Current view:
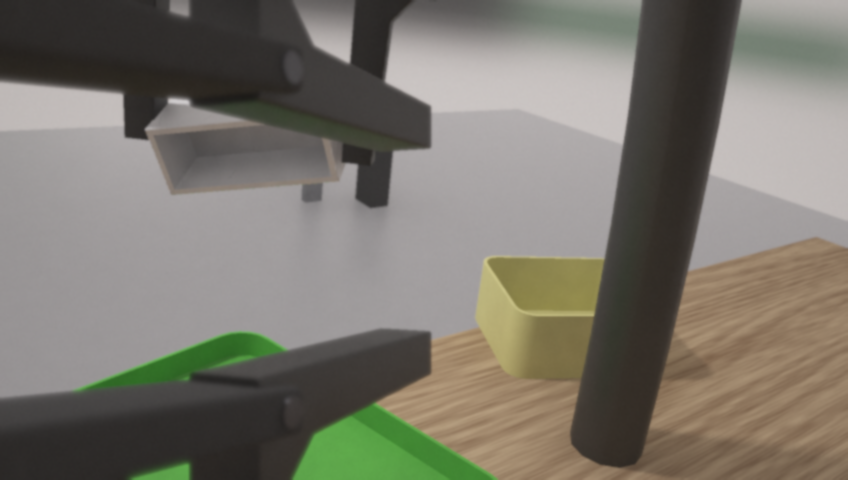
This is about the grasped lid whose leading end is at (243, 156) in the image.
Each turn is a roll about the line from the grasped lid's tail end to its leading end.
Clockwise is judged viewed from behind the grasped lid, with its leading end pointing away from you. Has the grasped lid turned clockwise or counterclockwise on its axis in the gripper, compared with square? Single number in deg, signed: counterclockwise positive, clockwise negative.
-13
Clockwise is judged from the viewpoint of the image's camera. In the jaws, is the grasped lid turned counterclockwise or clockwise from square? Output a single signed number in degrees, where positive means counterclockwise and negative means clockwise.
+13
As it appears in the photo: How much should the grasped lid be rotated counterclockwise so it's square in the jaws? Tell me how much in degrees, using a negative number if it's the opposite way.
-13
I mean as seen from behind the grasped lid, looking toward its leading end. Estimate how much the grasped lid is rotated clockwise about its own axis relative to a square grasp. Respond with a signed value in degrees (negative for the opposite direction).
+13
